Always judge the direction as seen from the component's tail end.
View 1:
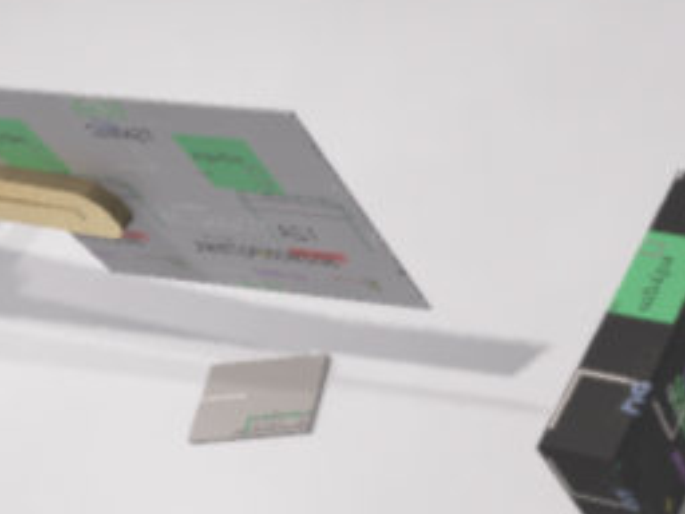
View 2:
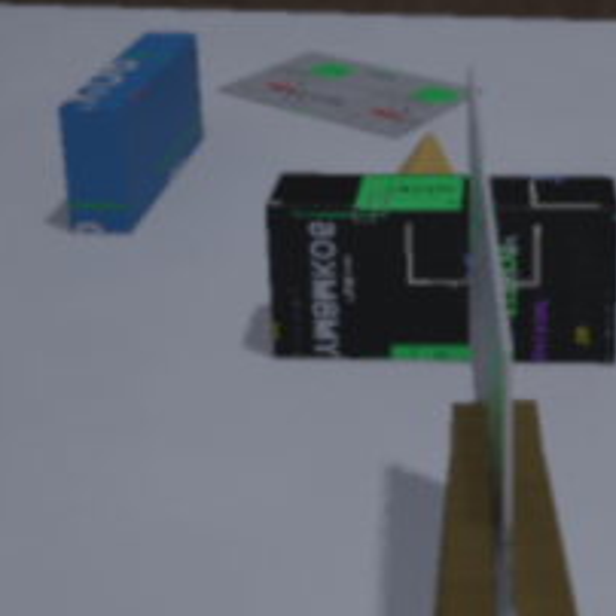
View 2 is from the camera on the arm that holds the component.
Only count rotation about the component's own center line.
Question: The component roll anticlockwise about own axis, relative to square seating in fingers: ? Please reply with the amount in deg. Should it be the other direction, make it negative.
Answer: -3
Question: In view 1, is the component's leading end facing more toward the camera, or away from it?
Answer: Toward
